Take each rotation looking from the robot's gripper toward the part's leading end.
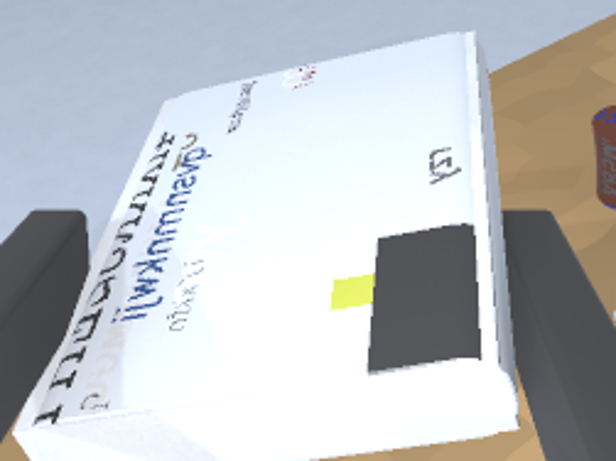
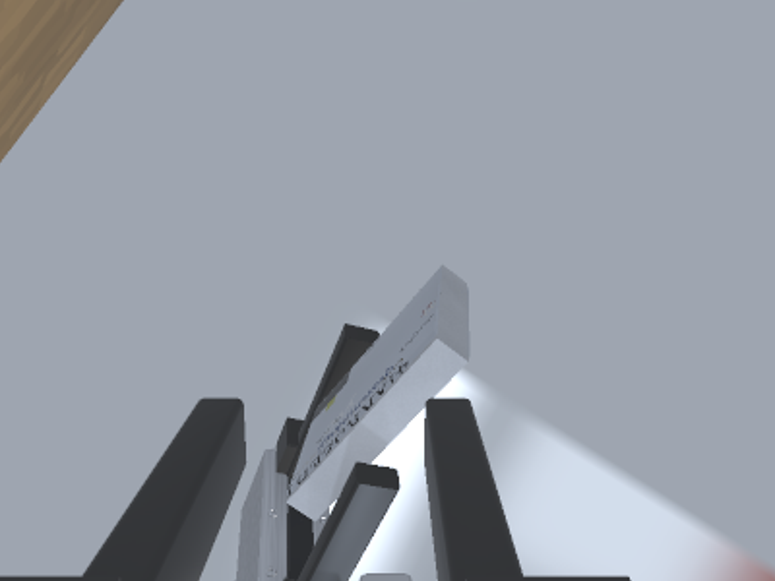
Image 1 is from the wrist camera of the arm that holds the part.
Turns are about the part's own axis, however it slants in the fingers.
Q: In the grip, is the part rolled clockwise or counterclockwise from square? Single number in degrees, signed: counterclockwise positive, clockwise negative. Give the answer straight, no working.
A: 17
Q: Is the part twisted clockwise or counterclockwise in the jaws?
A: counterclockwise
